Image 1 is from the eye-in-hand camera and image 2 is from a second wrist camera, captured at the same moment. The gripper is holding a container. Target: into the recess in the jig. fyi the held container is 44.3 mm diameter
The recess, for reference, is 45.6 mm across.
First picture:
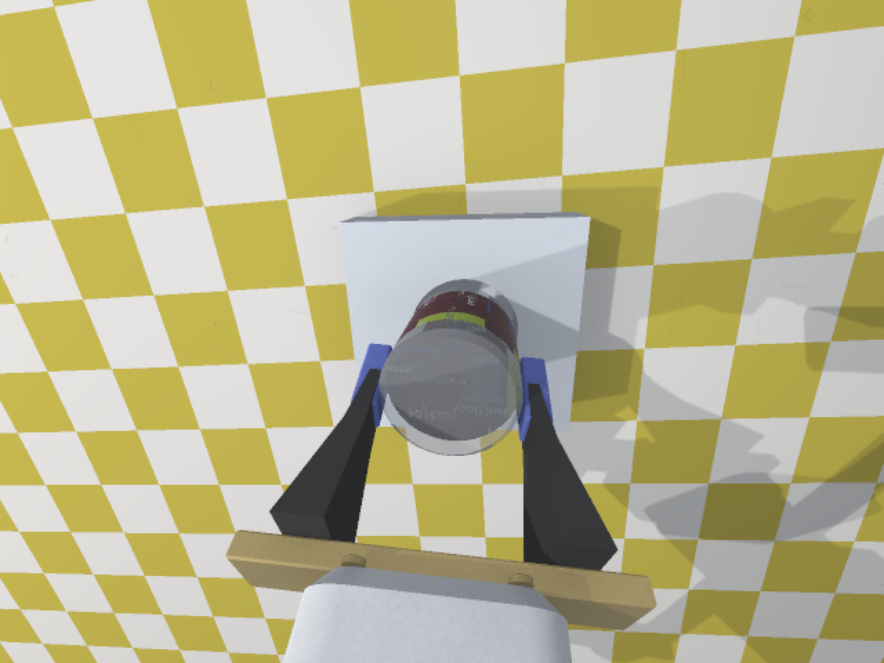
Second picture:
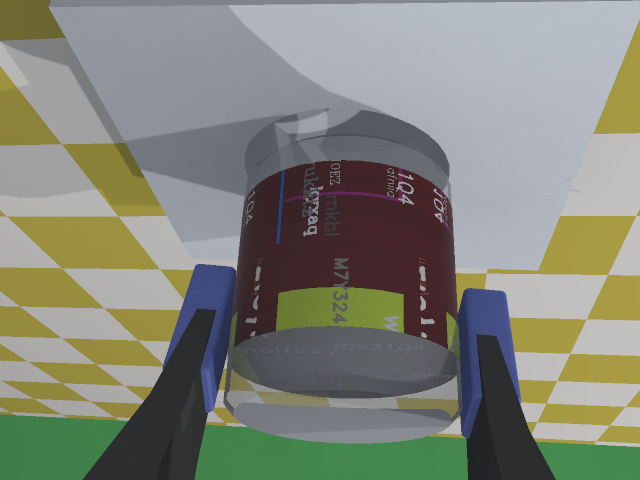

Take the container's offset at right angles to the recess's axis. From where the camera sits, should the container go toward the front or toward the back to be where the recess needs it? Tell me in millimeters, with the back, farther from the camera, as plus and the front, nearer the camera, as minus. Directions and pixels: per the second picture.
+1.1 mm
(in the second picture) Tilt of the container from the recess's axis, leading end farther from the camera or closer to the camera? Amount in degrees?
0 degrees
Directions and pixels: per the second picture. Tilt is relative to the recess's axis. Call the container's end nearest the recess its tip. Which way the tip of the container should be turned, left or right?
It should be turned to the right.
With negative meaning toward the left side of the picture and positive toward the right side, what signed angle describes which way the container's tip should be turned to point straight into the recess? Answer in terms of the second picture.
+2°
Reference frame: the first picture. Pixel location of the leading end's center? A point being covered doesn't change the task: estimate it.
[461, 337]
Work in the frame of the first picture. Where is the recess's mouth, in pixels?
[464, 331]
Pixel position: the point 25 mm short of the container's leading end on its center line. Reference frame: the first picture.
[456, 363]
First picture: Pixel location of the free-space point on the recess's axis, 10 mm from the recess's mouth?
[463, 340]
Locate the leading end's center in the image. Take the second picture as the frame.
[347, 188]
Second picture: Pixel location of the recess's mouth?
[345, 172]
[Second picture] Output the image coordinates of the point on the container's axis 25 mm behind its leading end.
[345, 293]
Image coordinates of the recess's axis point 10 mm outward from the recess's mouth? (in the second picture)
[342, 211]
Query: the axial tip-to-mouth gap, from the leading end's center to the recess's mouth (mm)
4.8
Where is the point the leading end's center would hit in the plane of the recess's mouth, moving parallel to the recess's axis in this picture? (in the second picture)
[349, 170]
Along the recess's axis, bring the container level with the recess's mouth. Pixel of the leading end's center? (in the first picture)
[462, 333]
